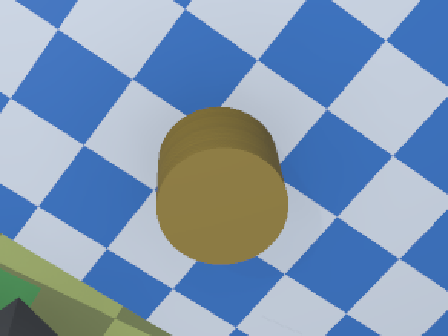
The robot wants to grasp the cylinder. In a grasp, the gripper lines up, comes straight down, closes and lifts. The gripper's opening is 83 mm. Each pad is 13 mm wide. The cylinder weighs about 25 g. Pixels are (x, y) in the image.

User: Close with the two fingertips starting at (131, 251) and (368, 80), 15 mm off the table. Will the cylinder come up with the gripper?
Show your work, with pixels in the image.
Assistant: Way in: clear.
The fingers overlap it by 14 mm from their tips.
Width at the pads: 35 mm
Once gripped, the pads press on it head-on.
Weight: about 25 g
Center of mass: (220, 184), 1 mm horizontally from the middle of where it's gripped
The pads can hold that.
Answer: Yes
